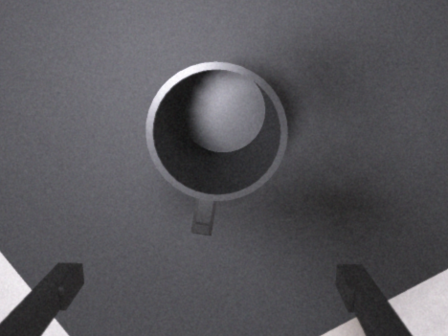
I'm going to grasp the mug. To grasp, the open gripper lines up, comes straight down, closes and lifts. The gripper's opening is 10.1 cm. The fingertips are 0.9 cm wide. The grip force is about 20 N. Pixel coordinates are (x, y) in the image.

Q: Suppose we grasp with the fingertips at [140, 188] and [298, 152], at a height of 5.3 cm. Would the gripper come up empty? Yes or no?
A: No
